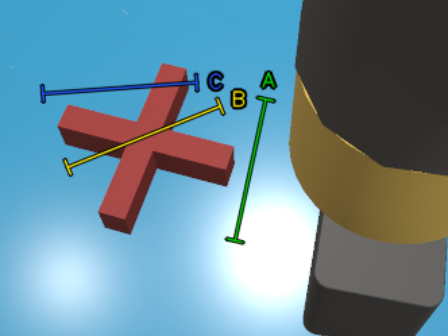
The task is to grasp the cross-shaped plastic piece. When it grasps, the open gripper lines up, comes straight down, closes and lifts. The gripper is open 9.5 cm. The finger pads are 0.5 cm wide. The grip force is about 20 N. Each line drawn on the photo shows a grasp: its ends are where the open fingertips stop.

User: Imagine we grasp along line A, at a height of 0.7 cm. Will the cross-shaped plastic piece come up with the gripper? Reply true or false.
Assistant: false
